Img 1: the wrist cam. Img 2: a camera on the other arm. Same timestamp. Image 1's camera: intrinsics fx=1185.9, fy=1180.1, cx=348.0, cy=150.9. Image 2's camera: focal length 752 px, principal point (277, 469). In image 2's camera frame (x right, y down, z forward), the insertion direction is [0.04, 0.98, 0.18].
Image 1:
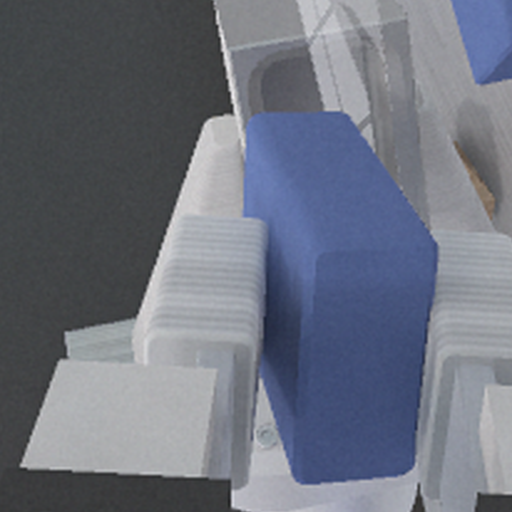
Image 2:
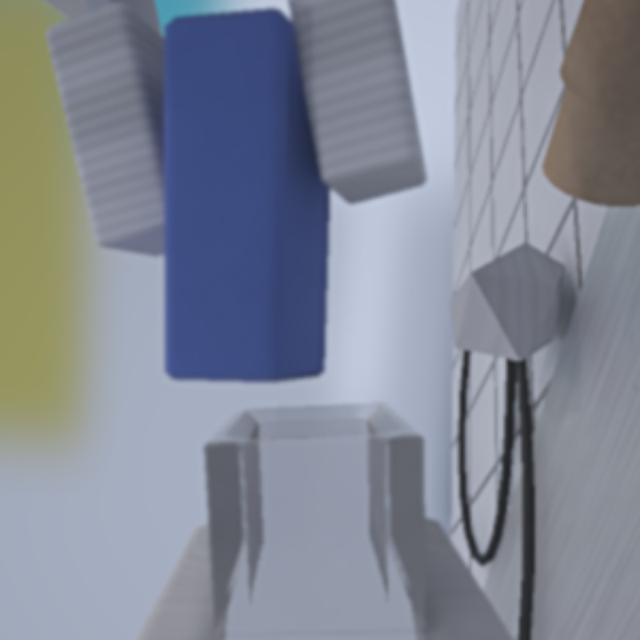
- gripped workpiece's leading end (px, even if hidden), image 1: (293, 214)
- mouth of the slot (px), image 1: (337, 167)
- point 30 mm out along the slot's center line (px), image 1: (382, 276)
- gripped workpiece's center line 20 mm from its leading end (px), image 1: (326, 284)
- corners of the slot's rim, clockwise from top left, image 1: (258, 69), (384, 45), (410, 255), (294, 279)
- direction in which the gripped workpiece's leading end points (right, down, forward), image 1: [-0.24, -0.37, 0.90]
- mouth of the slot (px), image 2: (312, 418)
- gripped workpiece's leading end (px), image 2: (254, 378)
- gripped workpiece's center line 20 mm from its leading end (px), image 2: (256, 220)
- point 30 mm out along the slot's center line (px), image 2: (304, 187)
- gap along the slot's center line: 0.0059 m
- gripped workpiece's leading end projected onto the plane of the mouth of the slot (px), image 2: (256, 422)
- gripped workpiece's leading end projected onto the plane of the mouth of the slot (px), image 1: (287, 194)

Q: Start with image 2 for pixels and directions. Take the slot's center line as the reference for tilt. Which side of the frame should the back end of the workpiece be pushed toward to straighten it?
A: Left

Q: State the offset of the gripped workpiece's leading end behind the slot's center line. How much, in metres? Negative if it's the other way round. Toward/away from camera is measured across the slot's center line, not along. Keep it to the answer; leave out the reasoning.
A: -0.0024

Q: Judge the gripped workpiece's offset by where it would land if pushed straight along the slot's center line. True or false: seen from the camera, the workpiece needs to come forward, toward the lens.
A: False

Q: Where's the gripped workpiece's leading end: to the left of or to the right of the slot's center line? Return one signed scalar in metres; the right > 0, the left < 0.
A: -0.0076

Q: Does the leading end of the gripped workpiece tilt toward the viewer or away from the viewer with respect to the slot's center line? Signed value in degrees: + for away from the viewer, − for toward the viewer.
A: -1.5

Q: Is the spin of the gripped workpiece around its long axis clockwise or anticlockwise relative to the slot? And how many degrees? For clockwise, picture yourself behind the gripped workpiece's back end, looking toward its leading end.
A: clockwise, 11.9°

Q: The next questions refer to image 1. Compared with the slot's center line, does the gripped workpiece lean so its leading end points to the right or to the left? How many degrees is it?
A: left, 3.8°

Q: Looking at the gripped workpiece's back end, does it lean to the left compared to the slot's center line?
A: no
